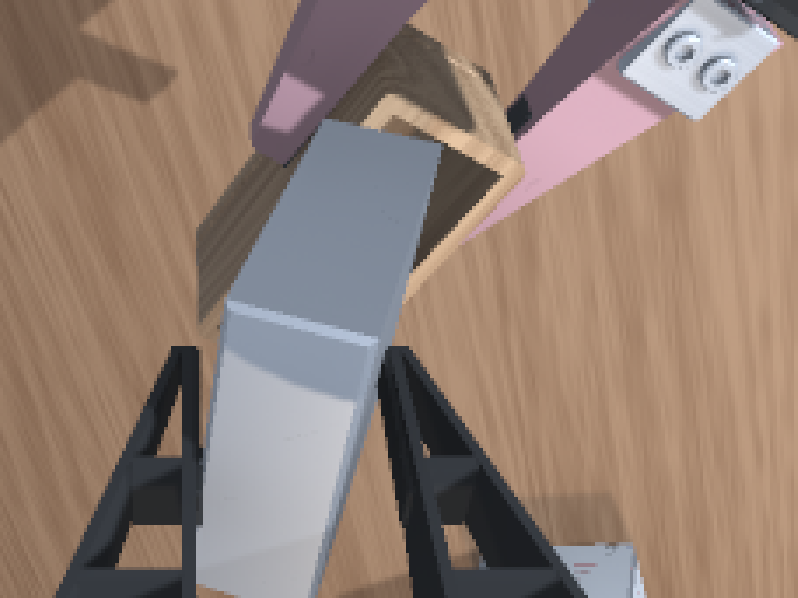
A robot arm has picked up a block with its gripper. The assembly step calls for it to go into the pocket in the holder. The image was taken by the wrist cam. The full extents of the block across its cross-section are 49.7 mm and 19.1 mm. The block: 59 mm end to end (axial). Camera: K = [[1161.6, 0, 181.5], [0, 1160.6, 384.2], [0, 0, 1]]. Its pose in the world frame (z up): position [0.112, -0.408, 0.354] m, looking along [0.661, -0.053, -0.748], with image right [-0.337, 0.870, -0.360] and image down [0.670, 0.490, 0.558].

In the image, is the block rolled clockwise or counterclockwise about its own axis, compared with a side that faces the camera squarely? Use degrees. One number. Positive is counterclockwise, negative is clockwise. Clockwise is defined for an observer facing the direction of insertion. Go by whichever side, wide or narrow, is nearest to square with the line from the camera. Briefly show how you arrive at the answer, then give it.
Across its leading end, its midline runs from (306, 250) to (404, 274)
Square to the camera, that would run from (307, 244) to (402, 280)
So it's rolled about 8° counterclockwise
Answer: 8

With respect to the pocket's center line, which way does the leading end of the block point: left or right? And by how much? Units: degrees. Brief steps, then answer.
Leading end at (354, 262)
50 mm back along its center line: (286, 435)
If it were straight, that would be at (392, 485)
The difference has a component of 95.1 px left
At about 7.22 px/mm, that's 95.1 / 7.22 = 13.2 mm
Its back end leans asin(13.2 / 50) = 15° that way, so its leading end points right
Answer: 15 degrees right

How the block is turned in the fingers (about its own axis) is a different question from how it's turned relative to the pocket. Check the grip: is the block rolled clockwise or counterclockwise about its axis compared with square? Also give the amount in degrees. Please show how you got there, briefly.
Across its leading end, its midline runs from (306, 250) to (404, 274)
Square in the fingers, that would run from (305, 254) to (405, 270)
So it's rolled about 6° clockwise
Answer: 6 degrees clockwise

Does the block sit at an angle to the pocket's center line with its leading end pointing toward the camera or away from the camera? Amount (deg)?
13 degrees away

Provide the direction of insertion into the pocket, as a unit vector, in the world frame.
[0.00, -0.38, -0.92]

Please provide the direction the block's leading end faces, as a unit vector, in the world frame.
[0.03, -0.05, -1.00]

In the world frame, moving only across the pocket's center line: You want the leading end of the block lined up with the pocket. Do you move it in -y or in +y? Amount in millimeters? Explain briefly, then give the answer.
Move right ≈ -0.3 mm, along [-0.54, 0.78, -0.32]
Move away from the camera ≈ 4.2 mm, along [0.84, 0.50, -0.21]
y: -0.3 × 0.78 + 4.2 × 0.5 = 1.9 mm
Answer: 1.9 mm +y

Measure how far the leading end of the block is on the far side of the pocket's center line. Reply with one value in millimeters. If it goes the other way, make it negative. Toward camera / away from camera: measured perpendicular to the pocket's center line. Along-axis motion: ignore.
-4.2

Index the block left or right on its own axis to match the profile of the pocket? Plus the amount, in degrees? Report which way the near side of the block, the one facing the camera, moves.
26 degrees right

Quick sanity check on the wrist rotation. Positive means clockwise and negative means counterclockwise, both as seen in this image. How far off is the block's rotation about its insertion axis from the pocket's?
-26°

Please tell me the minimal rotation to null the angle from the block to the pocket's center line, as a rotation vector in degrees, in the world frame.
[-20, 2, -1]

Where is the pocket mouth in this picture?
(351, 256)

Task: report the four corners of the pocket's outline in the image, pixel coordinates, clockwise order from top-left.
(393, 114), (503, 175), (317, 373), (217, 328)

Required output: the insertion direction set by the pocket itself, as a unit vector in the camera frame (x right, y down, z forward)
[0.00, -0.70, 0.71]

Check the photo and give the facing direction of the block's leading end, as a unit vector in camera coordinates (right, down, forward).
[0.30, -0.56, 0.77]

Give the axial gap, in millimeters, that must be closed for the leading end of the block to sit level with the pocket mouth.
6.9 mm

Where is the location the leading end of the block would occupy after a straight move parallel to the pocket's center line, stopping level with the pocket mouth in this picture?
(350, 238)

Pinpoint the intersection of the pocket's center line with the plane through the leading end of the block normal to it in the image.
(356, 281)
